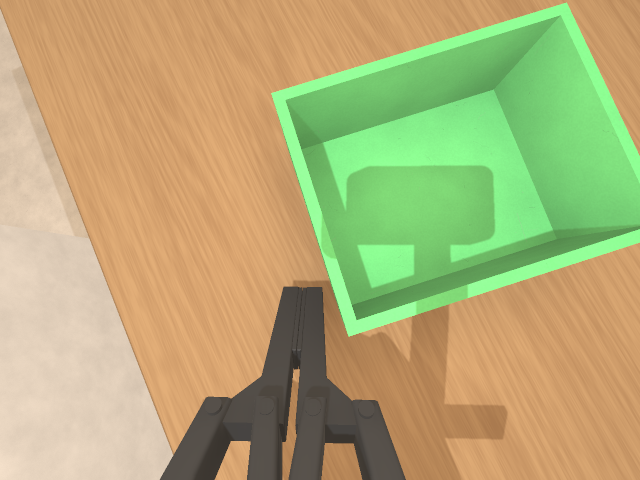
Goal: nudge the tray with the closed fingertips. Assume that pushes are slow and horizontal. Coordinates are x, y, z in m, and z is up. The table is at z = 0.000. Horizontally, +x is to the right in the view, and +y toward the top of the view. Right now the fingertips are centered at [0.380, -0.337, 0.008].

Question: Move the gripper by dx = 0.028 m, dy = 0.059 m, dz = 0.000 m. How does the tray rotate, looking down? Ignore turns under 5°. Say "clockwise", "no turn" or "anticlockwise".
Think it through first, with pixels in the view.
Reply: The push goes from [303, 296] to [363, 168].
In the view, it goes mostly up.
The center of mass is at [434, 184]. Projected to the push's height, it's at [427, 190].
The push's line passes left of the center of mass.
Pushing up, left of the center of mass, turns it clockwise.
Answer: clockwise

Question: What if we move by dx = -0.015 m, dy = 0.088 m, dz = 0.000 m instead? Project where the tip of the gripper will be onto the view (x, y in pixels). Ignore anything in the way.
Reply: [273, 110]
